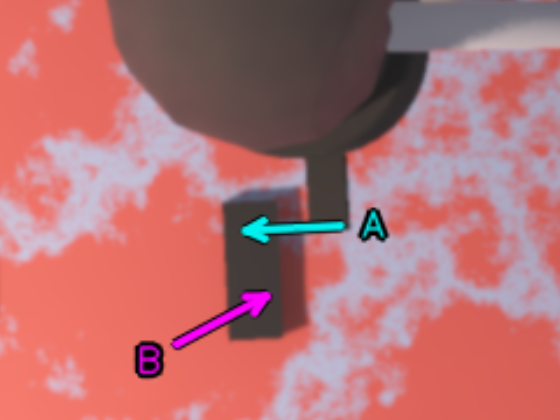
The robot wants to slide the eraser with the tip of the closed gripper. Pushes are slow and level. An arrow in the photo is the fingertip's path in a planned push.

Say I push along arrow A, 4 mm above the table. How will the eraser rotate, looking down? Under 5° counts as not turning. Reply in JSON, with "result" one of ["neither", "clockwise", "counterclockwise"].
{"result": "counterclockwise"}
